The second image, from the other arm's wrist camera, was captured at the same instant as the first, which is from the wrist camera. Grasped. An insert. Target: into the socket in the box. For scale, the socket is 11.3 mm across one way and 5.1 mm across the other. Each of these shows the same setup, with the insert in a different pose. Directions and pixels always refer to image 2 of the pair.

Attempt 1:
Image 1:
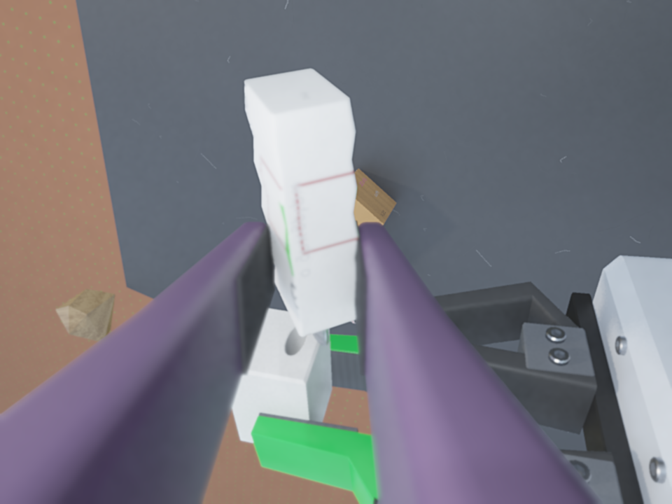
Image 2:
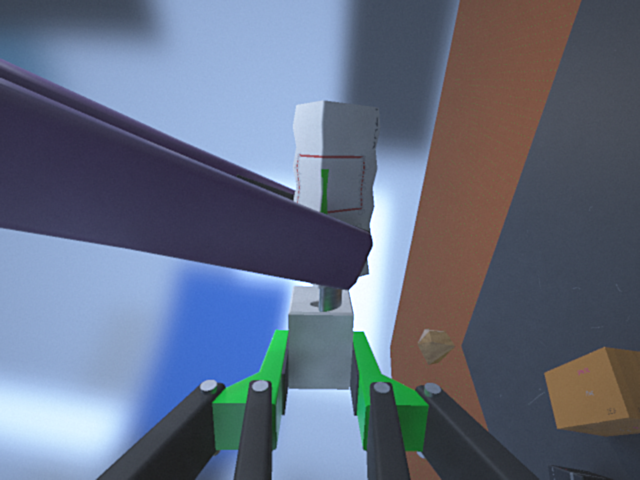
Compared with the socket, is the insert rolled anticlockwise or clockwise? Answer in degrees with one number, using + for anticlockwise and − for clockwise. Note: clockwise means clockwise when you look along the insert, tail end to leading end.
35.3
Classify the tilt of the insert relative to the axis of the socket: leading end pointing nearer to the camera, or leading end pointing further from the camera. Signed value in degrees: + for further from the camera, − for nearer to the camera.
-1.7
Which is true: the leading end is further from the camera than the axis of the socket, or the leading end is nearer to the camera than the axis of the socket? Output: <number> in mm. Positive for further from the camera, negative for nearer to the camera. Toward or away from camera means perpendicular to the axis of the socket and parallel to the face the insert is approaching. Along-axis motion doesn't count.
-6.1
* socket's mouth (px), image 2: (325, 304)
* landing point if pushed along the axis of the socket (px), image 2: (330, 312)
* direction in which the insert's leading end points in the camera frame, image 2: [-0.02, 0.96, 0.29]

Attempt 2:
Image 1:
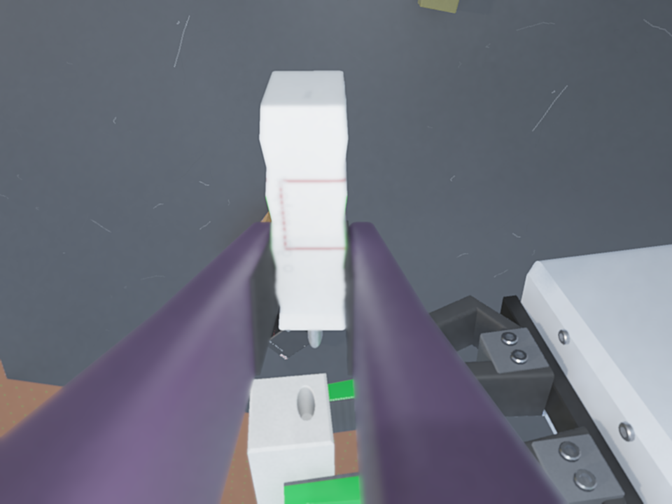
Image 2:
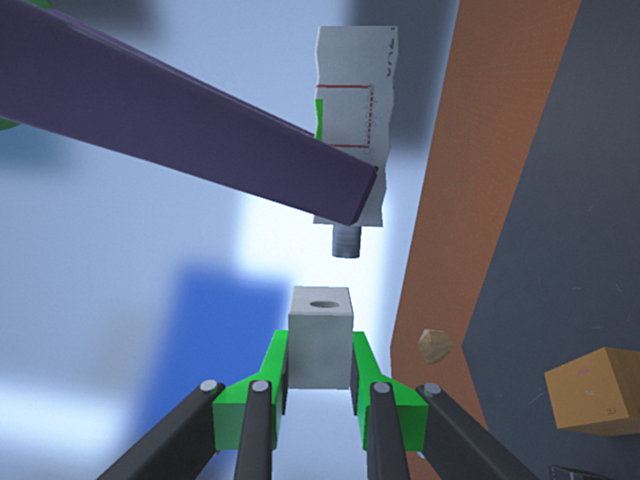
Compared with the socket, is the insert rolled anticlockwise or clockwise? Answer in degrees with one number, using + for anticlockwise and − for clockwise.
-6.1
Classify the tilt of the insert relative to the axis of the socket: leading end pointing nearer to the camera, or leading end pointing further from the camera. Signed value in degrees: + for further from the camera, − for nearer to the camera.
0.0
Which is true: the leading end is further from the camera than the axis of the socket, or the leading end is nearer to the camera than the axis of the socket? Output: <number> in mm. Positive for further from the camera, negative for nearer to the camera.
-3.2
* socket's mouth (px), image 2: (325, 304)
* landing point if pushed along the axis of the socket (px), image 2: (342, 309)
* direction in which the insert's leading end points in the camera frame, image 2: [-0.03, 0.95, 0.32]

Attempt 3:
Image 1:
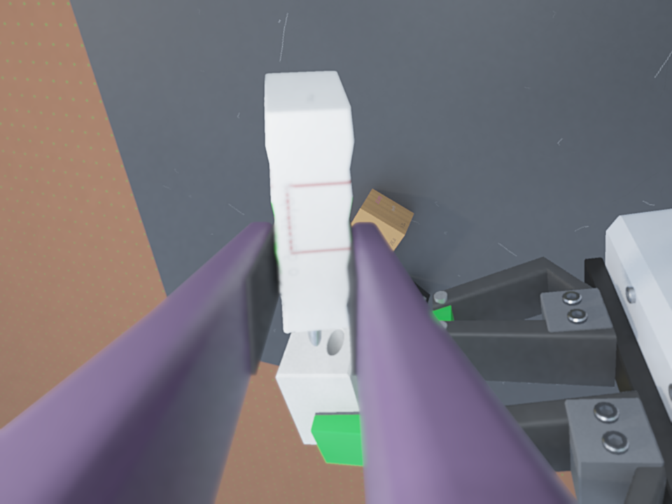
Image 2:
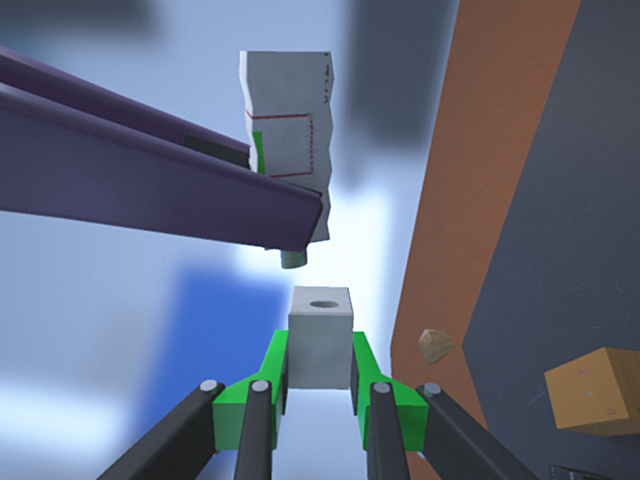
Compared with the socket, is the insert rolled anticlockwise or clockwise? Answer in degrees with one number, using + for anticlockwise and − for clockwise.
17.7
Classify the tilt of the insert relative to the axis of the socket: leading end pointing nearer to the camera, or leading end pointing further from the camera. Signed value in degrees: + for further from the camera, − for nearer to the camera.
12.8
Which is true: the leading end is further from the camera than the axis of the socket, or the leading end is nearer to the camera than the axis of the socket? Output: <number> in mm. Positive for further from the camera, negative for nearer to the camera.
0.4
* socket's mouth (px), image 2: (325, 304)
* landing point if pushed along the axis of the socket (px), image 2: (294, 303)
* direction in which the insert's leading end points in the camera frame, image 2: [0.00, 0.85, 0.52]

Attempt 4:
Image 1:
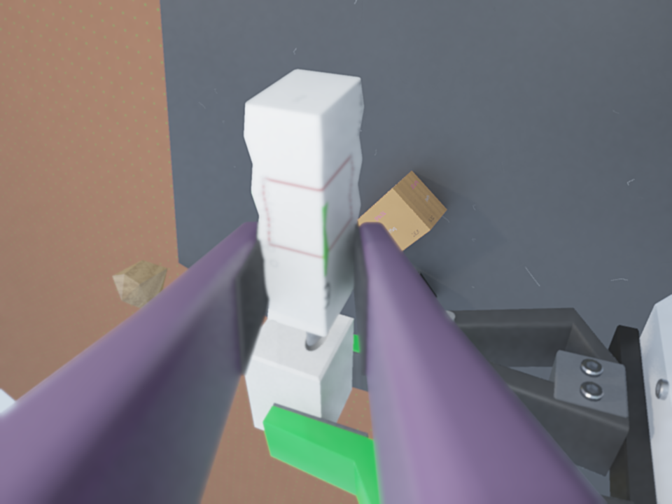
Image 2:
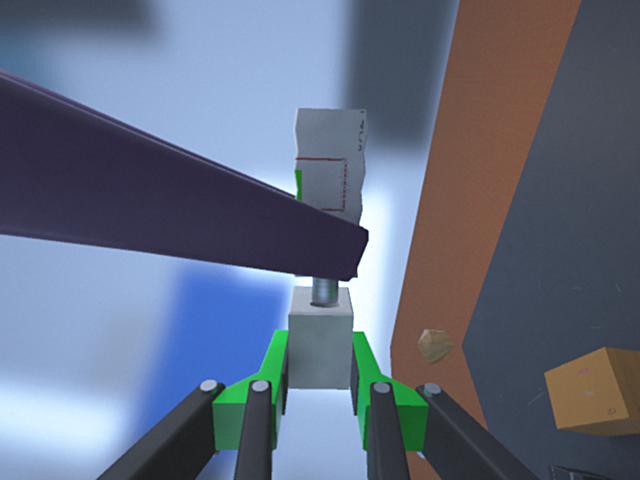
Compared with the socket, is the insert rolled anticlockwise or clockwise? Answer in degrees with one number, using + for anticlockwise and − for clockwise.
0.0
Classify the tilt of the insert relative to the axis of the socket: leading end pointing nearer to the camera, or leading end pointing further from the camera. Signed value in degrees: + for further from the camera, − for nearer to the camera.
-0.1
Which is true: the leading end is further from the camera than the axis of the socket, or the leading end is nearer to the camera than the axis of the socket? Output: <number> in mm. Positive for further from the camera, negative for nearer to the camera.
0.1
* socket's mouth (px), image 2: (325, 304)
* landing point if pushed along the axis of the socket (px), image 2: (324, 303)
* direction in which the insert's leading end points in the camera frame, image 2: [-0.02, 0.95, 0.32]
